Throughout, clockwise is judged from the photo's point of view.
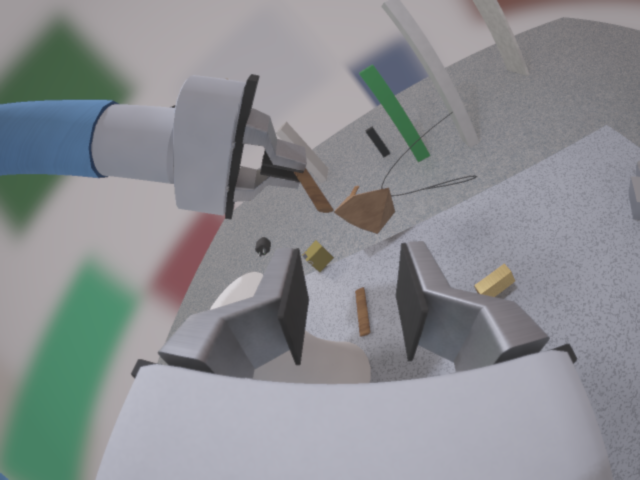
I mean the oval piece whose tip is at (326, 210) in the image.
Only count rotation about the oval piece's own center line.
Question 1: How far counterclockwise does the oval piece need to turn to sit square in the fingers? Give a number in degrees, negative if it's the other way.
+11
